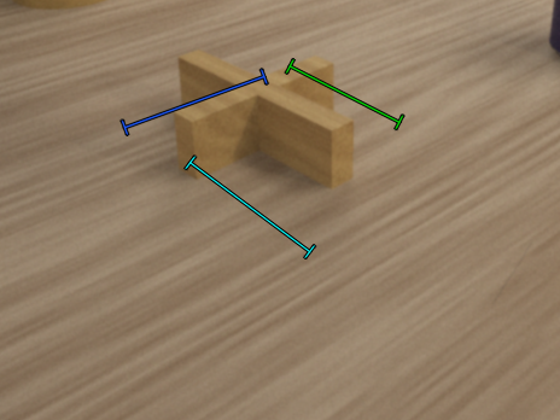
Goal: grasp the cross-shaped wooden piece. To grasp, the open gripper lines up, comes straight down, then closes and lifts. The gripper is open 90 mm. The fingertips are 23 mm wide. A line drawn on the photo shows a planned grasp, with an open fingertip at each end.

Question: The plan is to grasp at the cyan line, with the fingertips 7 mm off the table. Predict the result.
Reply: A finger hits the cross-shaped wooden piece on the way in.
